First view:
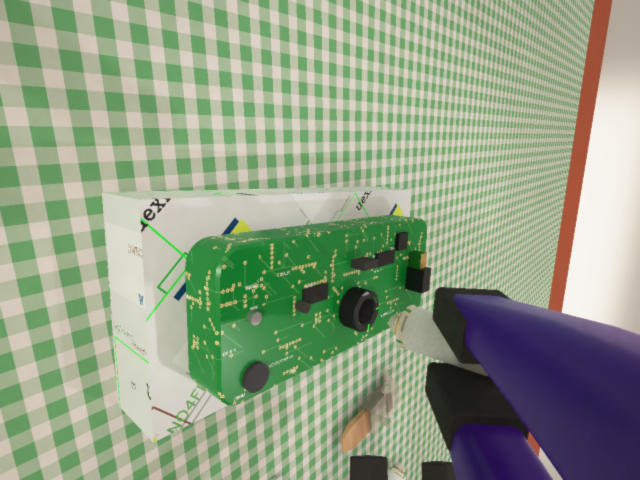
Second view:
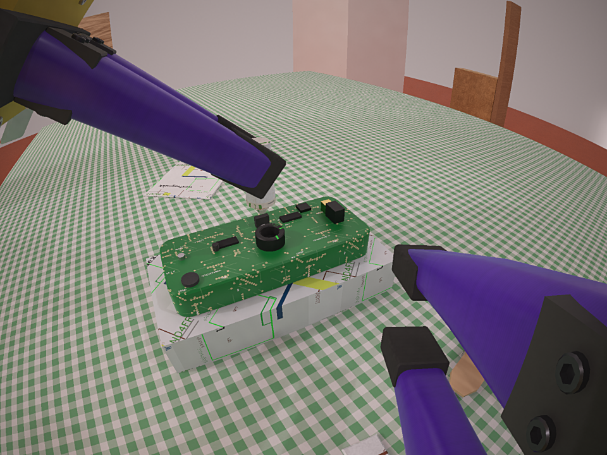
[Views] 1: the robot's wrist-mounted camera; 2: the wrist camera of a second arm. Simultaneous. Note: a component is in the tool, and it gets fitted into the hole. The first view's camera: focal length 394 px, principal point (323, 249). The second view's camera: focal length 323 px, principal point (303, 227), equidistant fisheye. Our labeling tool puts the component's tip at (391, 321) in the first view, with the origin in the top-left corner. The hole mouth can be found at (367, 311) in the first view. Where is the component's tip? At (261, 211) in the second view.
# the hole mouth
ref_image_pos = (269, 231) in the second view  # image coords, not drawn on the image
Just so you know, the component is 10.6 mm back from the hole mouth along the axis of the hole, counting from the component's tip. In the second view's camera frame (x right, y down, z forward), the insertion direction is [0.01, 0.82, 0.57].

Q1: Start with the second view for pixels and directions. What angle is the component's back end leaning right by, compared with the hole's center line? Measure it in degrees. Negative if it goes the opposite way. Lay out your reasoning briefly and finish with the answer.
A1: Tip at (261, 211)
10 mm back along its center line: (260, 191)
If it were straight, that would be at (260, 191)
The difference has a component of 0.1 px right
At about 2.39 px/mm, that's 0.1 / 2.39 = 0.0 mm
Its back end leans asin(0.0 / 10) = 0° that way
So: 0
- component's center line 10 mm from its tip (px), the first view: (422, 331)
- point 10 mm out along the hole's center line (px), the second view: (268, 212)
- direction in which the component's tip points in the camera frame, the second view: [0.00, 0.82, 0.57]
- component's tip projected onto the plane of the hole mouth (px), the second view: (263, 231)
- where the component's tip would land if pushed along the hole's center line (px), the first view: (362, 311)
